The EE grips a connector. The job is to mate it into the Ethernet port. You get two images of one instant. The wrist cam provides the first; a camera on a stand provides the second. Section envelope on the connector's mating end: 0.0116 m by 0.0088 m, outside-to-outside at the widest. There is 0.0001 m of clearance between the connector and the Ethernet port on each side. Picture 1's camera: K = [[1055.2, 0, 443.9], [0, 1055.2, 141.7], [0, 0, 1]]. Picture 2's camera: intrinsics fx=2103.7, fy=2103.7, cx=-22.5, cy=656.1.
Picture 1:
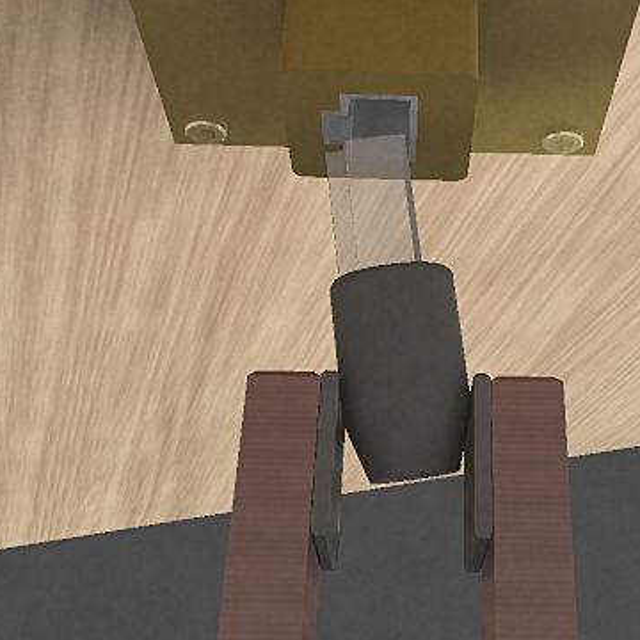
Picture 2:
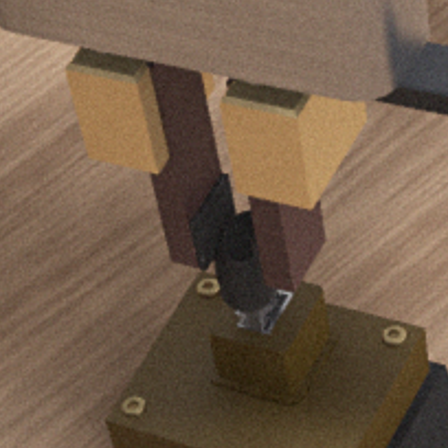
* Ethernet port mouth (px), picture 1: (379, 129)
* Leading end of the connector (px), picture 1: (374, 153)
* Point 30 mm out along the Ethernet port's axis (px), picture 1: (366, 383)
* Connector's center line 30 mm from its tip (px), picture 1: (408, 423)
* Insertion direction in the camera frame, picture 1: [0.01, -0.84, 0.55]
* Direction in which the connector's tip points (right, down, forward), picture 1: [-0.14, -0.93, 0.34]
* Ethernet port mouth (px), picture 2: (265, 309)
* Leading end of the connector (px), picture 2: (259, 307)
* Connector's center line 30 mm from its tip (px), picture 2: (247, 247)
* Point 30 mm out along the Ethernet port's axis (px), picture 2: (247, 221)
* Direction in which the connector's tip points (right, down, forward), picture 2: [0.21, 0.30, 0.93]
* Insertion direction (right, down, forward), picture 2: [0.24, 0.54, 0.81]
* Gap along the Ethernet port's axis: 2.3 mm
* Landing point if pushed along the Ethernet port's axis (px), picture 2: (260, 313)
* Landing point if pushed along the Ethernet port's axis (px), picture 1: (375, 136)
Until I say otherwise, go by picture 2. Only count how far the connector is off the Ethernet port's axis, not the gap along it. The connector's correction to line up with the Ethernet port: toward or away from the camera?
Away
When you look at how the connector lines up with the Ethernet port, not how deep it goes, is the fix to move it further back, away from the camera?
Yes
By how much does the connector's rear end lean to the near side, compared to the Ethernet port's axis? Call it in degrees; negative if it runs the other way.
+16
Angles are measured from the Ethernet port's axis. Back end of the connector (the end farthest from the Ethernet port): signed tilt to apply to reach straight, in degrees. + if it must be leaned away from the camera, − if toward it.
16°
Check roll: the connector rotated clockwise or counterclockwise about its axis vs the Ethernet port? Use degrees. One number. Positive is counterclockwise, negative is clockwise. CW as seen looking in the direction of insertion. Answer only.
0
